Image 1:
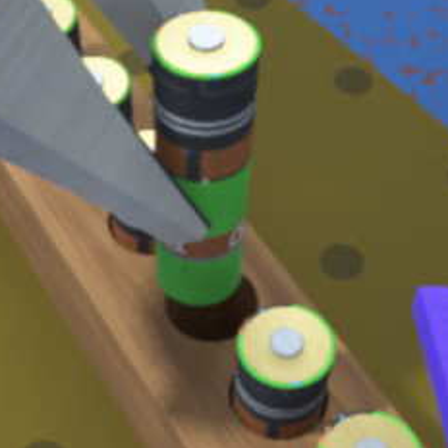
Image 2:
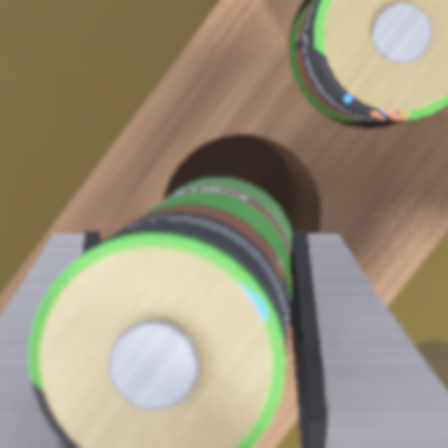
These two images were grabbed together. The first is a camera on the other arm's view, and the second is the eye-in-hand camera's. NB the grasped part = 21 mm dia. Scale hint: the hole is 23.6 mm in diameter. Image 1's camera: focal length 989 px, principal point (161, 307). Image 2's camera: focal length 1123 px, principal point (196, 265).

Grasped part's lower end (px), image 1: (198, 272)
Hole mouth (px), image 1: (211, 302)
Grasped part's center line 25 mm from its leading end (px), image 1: (200, 203)
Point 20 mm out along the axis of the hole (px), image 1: (212, 256)
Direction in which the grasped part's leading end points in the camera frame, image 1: [0.01, 0.61, 0.79]
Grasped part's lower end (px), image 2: (219, 251)
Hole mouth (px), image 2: (241, 214)
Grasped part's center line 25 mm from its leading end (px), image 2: (204, 278)
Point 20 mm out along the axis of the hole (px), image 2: (247, 226)
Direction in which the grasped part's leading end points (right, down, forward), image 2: [0.10, -0.14, 0.99]
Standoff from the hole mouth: 6.0 mm
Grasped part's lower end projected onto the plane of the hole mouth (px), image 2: (219, 246)
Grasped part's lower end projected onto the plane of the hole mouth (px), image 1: (198, 286)
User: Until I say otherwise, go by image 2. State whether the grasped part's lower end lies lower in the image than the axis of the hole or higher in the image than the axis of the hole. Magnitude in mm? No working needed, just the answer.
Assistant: 4.8 mm lower
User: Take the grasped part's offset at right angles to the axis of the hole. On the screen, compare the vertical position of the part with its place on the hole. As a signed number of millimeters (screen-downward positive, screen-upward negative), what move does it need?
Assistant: -4.8 mm
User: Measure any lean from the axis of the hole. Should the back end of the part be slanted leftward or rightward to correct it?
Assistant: It should be slanted rightward.
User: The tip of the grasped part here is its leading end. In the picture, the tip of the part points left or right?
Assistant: right
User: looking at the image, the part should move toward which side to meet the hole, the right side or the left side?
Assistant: the right side
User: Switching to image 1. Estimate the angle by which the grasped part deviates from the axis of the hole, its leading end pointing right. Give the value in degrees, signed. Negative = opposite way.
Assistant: -1
